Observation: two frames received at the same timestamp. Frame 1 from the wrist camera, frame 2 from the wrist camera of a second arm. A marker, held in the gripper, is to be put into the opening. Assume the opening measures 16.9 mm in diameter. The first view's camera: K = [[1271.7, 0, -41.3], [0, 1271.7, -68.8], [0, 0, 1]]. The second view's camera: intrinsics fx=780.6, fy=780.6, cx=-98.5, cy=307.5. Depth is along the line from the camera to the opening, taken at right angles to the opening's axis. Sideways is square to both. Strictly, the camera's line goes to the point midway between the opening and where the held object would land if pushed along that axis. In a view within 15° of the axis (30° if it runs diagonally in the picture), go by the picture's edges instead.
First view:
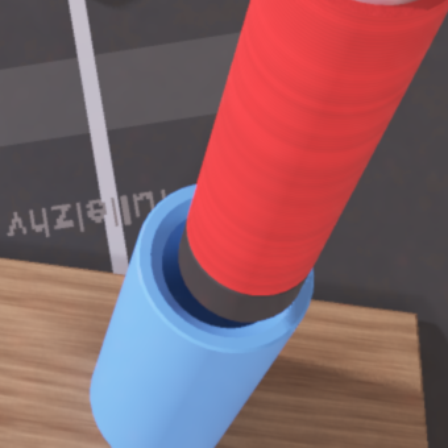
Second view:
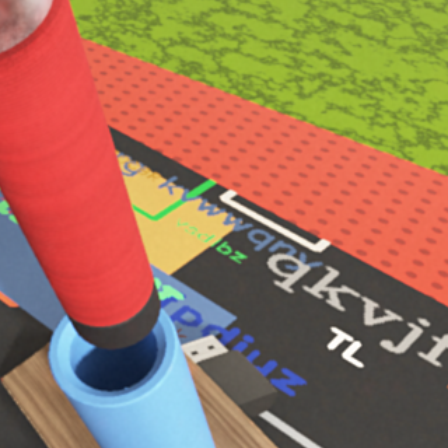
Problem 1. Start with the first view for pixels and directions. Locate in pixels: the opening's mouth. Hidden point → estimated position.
[225, 263]

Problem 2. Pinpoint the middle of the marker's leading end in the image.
[239, 263]

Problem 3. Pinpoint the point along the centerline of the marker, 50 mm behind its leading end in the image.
[318, 69]

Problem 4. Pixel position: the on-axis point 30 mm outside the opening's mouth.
[272, 167]

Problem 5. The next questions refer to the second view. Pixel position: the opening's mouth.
[110, 347]

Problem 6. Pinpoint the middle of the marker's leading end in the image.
[115, 310]

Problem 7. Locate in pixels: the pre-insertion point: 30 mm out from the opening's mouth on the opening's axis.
[69, 265]

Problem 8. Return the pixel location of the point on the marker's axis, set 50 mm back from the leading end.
[43, 138]

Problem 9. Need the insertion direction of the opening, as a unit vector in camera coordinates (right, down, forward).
[0.42, 0.48, 0.77]

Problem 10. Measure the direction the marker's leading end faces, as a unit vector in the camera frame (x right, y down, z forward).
[0.40, 0.45, 0.80]

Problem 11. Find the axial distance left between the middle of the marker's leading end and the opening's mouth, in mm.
9.5 mm

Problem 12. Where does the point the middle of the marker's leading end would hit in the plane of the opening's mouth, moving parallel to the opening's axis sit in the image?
[126, 334]

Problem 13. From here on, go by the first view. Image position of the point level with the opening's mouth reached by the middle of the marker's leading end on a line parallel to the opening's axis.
[226, 290]

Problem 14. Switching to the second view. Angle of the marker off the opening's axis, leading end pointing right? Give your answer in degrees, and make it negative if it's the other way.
-1

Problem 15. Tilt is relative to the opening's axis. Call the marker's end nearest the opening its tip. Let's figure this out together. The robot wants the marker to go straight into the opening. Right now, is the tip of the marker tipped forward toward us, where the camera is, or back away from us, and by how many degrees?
Back away from us, 2 degrees.

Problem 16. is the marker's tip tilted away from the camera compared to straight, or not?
yes

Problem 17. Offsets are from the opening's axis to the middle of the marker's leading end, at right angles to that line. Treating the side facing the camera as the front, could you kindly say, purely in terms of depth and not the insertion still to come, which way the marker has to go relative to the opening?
Toward the front

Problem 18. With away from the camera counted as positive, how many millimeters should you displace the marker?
-1.1 mm
